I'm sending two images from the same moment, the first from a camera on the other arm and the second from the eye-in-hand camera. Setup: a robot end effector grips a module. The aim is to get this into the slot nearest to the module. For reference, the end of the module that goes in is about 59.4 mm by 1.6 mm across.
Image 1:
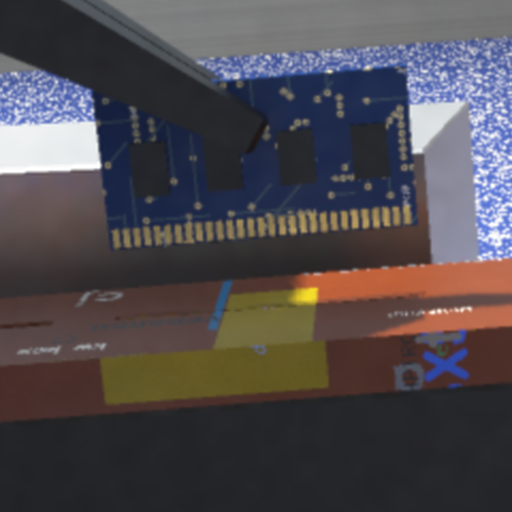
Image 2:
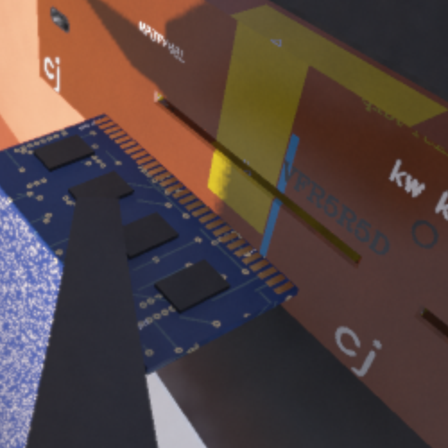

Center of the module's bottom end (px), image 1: (264, 237)
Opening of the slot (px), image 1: (271, 305)
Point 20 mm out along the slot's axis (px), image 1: (261, 204)
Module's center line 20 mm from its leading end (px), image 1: (254, 134)
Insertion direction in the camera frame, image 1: [0.08, 0.97, 0.24]
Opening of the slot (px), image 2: (243, 168)
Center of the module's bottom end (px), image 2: (189, 191)
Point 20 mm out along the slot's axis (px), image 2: (162, 202)
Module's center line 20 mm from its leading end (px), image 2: (101, 229)
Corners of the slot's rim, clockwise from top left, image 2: (157, 94), (356, 255), (353, 263), (156, 102)
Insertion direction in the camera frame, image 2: [0.85, -0.36, 0.38]
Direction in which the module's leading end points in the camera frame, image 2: [0.85, -0.37, 0.37]
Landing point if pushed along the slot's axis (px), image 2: (243, 169)
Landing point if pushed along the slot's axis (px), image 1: (271, 305)
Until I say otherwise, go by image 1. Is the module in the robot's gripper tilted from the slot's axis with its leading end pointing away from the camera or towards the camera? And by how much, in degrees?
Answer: 1° towards
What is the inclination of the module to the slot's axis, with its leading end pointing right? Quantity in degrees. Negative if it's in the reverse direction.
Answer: 0
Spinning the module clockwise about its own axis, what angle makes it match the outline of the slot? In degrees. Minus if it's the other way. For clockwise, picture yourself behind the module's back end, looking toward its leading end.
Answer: 0
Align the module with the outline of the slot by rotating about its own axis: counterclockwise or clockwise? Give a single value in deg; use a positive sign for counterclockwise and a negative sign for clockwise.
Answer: 0
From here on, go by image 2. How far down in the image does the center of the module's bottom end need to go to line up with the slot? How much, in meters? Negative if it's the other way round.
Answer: -0.0001
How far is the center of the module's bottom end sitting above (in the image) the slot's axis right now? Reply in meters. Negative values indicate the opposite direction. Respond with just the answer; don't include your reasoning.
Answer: -0.0001
